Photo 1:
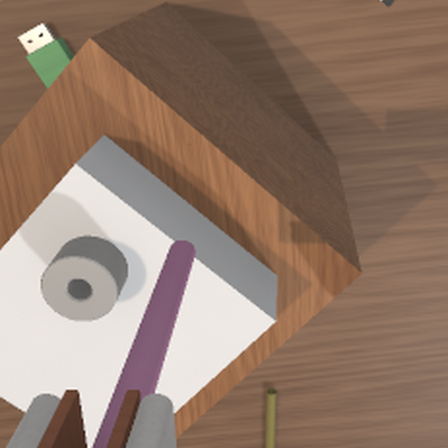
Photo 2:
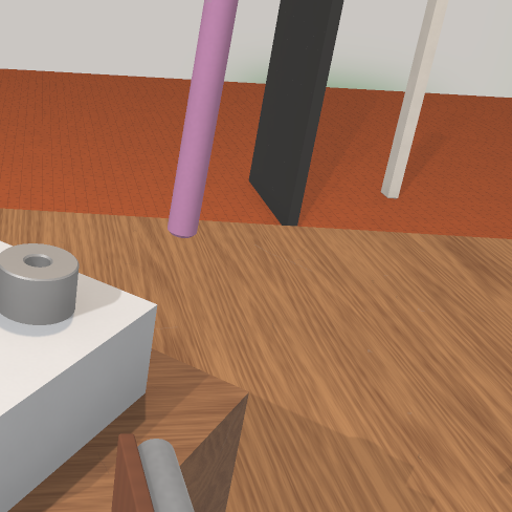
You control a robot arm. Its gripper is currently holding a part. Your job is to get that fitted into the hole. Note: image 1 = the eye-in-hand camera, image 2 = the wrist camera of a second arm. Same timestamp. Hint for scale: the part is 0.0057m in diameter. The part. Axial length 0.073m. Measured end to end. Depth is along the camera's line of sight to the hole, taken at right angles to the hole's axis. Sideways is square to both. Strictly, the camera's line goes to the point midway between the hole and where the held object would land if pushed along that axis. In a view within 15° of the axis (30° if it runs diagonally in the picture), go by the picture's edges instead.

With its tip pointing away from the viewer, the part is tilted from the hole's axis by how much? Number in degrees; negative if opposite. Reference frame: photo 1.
1

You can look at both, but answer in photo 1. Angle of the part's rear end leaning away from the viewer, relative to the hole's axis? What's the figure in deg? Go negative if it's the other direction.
-1

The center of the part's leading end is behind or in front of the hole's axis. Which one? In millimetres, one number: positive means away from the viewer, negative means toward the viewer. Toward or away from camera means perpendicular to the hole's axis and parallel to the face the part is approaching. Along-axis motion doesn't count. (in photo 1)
-36

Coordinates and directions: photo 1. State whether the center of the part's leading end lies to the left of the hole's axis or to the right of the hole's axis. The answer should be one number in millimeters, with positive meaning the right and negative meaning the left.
18

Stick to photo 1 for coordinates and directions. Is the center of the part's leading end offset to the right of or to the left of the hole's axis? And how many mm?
right, 18 mm
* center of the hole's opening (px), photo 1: [78, 290]
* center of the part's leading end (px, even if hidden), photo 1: [183, 250]
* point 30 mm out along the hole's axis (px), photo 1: [35, 361]
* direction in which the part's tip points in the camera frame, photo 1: [-0.04, -0.37, 0.93]
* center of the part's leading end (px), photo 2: [181, 233]
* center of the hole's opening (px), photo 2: [38, 260]
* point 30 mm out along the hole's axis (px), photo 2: [46, 143]
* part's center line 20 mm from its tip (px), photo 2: [198, 135]
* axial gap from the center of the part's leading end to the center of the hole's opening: 23 mm
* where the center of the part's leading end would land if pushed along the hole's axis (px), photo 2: [166, 333]
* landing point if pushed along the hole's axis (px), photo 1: [197, 208]

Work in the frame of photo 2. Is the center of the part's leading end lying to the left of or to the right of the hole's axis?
right

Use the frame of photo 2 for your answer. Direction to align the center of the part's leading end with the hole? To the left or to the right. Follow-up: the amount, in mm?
left, 30 mm
